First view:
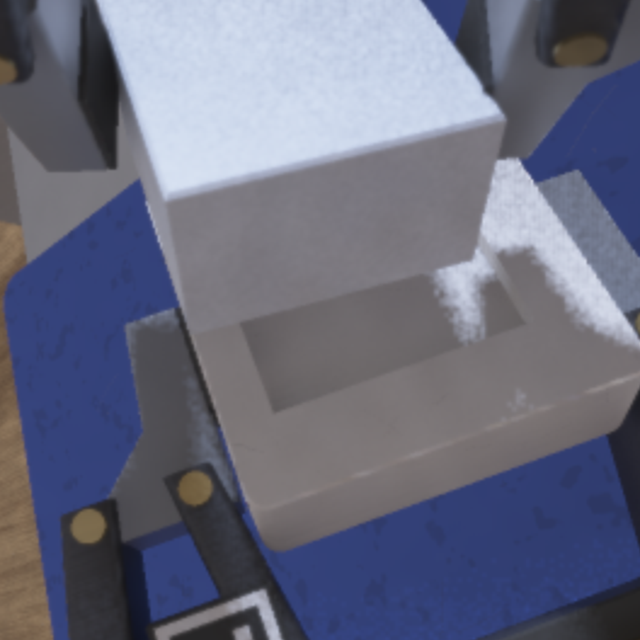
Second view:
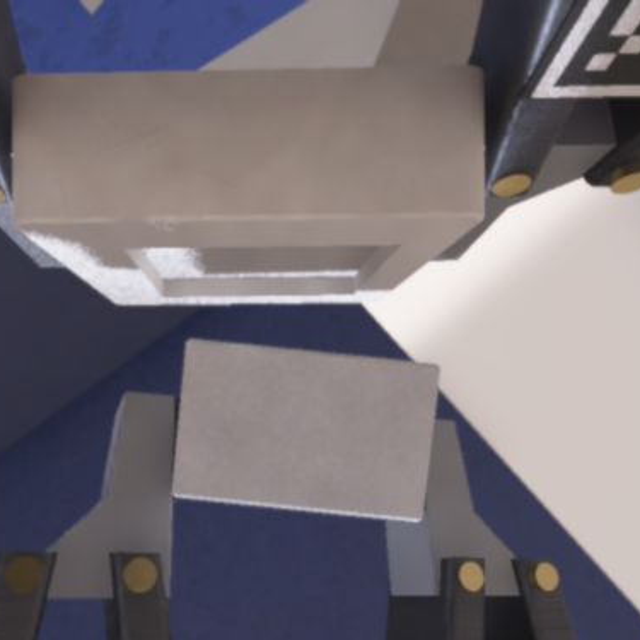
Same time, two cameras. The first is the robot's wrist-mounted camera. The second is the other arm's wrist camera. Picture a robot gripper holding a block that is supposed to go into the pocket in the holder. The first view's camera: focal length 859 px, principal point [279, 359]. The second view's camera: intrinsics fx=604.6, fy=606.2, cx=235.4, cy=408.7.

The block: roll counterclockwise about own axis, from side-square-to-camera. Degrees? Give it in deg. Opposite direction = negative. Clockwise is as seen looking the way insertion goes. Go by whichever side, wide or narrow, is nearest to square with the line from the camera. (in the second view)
-5.2

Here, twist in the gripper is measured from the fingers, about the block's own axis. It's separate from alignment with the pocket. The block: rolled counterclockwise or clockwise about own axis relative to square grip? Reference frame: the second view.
Counterclockwise

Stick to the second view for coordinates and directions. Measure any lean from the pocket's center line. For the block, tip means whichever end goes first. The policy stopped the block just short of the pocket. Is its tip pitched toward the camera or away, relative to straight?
Its tip is pitched toward the camera.

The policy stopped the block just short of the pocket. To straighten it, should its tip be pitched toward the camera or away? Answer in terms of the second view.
Its tip should be pitched away from the camera.

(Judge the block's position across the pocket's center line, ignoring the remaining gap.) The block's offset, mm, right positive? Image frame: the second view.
6.9 mm

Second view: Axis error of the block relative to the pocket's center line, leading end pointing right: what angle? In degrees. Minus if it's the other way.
+6.5

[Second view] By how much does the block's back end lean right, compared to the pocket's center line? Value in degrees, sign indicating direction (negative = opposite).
-6.5

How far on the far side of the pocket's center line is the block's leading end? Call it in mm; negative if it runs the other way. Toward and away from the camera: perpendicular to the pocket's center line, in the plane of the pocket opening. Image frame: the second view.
+4.6

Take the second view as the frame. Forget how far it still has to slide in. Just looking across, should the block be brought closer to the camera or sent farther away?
closer
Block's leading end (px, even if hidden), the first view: [289, 199]
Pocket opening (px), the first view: [355, 262]
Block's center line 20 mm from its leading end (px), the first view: [286, 71]
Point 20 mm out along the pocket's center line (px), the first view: [348, 165]
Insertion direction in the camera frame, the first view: [0.12, 0.50, 0.86]
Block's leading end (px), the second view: [301, 355]
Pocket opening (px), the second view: [259, 276]
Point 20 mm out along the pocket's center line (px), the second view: [260, 398]
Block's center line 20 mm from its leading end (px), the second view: [288, 471]
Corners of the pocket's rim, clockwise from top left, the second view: [123, 248], [401, 245], [353, 295], [162, 297]
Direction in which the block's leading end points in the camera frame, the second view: [0.10, -0.99, -0.06]
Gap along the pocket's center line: 12.7 mm
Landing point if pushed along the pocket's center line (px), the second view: [300, 280]
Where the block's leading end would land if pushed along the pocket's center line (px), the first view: [298, 257]

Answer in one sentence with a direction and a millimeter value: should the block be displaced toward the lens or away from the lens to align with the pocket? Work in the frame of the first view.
It should be displaced 2.2 mm toward the lens.
